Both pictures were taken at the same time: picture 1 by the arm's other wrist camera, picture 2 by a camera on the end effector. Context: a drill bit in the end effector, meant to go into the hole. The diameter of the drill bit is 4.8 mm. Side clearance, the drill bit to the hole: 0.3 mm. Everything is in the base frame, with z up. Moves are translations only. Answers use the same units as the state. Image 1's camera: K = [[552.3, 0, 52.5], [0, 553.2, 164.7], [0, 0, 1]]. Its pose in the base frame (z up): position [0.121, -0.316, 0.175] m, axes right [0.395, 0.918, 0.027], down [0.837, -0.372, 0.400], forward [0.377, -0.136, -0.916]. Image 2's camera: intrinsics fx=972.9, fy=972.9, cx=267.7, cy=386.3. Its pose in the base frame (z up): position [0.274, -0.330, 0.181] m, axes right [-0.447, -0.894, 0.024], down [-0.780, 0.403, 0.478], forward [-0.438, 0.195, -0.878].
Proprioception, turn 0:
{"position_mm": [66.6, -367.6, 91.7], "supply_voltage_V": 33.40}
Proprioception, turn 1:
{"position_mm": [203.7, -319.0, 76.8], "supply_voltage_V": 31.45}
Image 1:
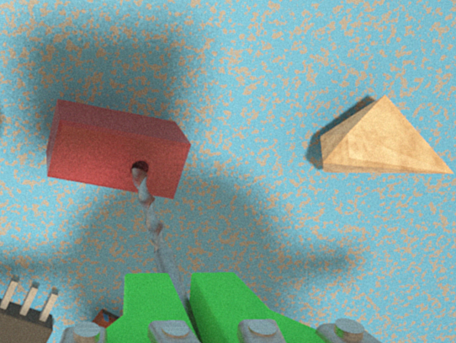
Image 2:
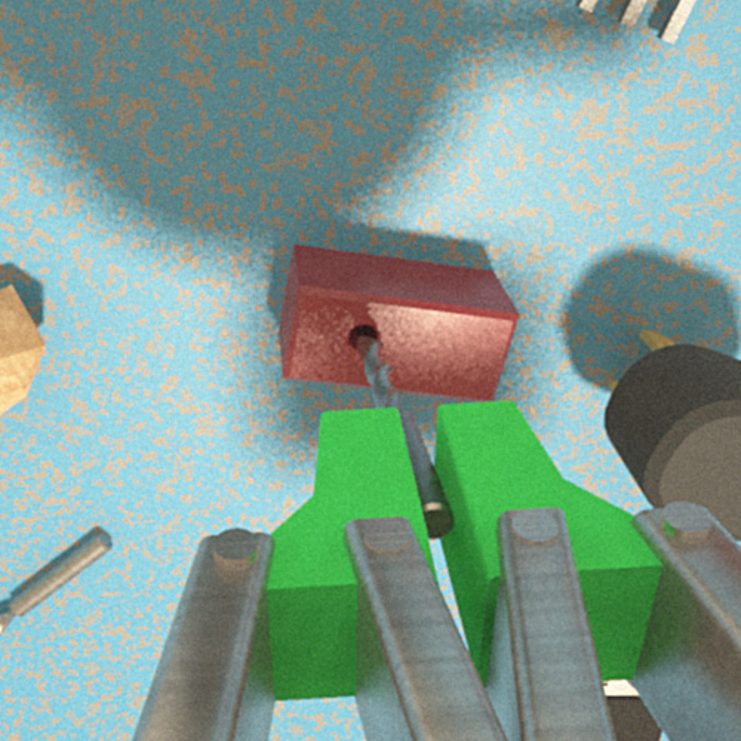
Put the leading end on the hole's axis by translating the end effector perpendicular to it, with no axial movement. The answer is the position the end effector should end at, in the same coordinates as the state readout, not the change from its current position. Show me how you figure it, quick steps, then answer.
Now at [203.7, -319.0, 76.8]
Move by [0.3, 0.8, 0.0]
x: 203.7 + 0.3 = 204.0
y: -319.0 + 0.8 = -318.2
z: 76.8 + 0.0 = 76.8
Final answer: [204.0, -318.2, 76.8]
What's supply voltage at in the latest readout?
31.45 V
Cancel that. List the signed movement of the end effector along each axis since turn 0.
[137.1, 48.6, -14.9]
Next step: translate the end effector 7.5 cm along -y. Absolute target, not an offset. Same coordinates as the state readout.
[203.7, -394.0, 76.8]
